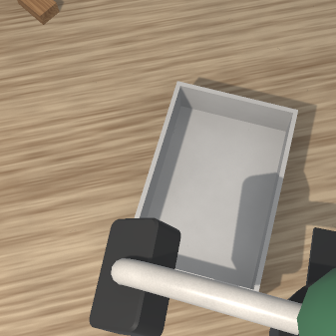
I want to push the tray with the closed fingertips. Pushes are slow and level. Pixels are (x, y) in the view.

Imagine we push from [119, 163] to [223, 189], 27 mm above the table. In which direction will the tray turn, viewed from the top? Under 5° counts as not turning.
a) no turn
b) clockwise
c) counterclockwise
a
